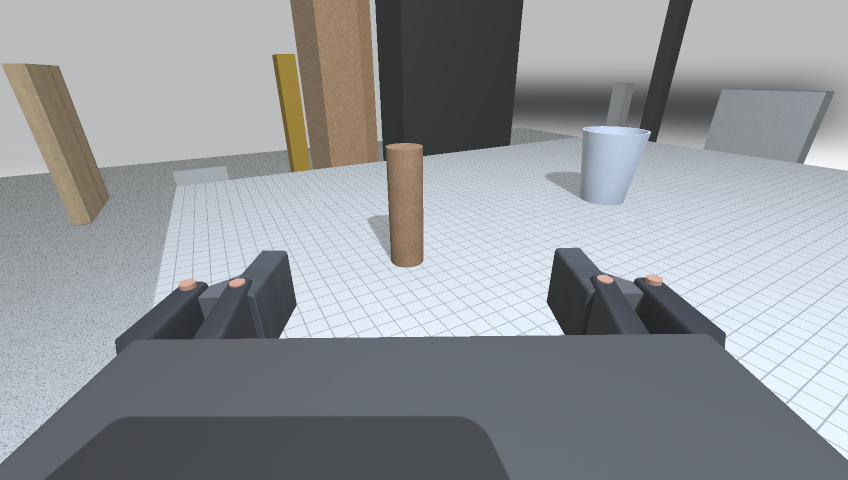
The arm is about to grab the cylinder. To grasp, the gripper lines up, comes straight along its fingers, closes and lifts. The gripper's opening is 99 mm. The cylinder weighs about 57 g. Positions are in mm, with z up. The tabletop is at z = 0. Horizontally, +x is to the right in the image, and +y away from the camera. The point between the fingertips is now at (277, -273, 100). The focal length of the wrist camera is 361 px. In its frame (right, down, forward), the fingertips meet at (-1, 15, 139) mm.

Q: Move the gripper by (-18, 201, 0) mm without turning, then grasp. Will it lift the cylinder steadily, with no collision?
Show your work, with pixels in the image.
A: Open fingertips: (347, 162) and (458, 161)
Their height above the table: 99 mm
Way in: clear.
The fingers overlap it by 13 mm from their tips.
Width at the pads: 31 mm
Once gripped, the pads press on it about 15° from head-on.
Weight: about 57 g
Center of mass: (405, 206)
The pads can hold that.
Answer: Yes.

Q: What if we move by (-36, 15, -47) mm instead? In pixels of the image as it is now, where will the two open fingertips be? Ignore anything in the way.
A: (243, 347) and (451, 345)

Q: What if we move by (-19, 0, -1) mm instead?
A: (244, 282) and (500, 279)
